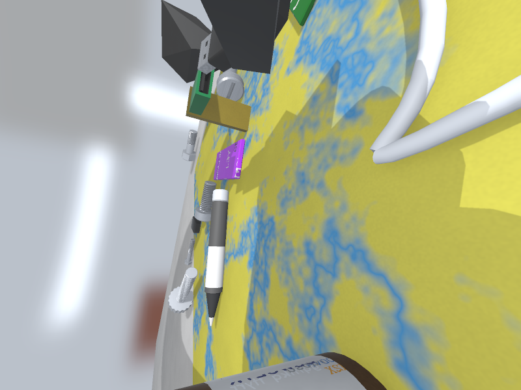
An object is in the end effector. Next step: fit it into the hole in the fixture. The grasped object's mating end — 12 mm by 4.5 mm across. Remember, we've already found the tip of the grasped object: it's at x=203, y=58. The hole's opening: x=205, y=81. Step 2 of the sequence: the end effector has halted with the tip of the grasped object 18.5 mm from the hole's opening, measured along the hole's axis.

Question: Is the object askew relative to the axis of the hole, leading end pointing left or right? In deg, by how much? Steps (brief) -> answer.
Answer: Leading end at x=203, y=58
10 mm back along its center line: x=216, y=48
If it were straight, that would be at x=208, y=44
The difference has a component of 8.9 px right
At about 2.86 px/mm, that's 8.9 / 2.86 = 3.1 mm
Its rear end leans asin(3.1 / 10) = 18° that way, so its leading end points left
So: left, 18°
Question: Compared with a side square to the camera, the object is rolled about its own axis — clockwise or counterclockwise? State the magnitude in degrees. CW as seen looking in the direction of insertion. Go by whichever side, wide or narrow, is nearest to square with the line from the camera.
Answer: counterclockwise, 35°
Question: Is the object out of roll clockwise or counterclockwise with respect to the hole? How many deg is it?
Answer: 0°
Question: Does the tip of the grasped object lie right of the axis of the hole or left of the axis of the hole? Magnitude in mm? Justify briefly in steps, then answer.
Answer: Leading end at x=203, y=58, hole at x=205, y=81
Gap along the axis ≈ 18.5 mm
Pushed straight in, it lands at x=197, y=77
Its miss has a component of 8.2 px left
Scale that way ≈ 2.14 px/mm
Offset = 8.2 / 2.14 = 3.8 mm
So: left, 3.8 mm
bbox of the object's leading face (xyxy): [197, 41, 210, 74]
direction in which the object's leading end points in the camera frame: [-0.68, -0.10, 0.73]
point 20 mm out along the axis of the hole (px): x=213, y=61
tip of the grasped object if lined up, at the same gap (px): x=212, y=63
